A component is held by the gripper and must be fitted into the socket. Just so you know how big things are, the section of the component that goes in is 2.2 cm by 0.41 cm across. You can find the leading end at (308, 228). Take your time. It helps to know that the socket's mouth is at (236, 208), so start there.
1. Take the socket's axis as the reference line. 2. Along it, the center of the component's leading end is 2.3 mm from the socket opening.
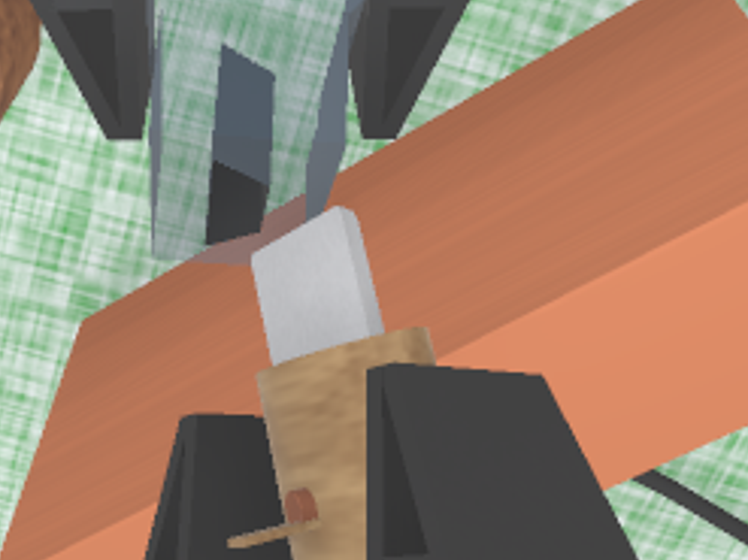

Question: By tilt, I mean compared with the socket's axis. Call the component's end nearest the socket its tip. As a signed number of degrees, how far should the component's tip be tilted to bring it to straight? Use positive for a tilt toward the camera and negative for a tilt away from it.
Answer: -9°
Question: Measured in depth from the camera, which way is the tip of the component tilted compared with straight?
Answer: Toward the camera
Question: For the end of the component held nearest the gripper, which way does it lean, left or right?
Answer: right
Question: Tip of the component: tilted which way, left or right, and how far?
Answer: 15° to the left
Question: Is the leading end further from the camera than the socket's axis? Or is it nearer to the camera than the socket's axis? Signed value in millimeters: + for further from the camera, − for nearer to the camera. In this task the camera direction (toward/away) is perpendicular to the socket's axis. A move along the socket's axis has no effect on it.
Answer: -1
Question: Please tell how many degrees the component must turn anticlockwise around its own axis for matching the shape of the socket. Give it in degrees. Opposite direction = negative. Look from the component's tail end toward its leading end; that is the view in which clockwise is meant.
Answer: 19
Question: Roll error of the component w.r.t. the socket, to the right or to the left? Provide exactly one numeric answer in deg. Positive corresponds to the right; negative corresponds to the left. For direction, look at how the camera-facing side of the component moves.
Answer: 19
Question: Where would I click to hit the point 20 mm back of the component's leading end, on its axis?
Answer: (354, 430)
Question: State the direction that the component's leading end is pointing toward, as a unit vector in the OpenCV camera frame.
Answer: [-0.21, -0.92, 0.33]
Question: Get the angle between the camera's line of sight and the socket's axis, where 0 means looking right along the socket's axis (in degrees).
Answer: 70°
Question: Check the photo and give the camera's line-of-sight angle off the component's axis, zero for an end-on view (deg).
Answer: 81°
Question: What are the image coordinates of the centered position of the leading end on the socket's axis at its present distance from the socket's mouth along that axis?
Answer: (235, 230)
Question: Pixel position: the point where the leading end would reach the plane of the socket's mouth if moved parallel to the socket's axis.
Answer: (309, 207)
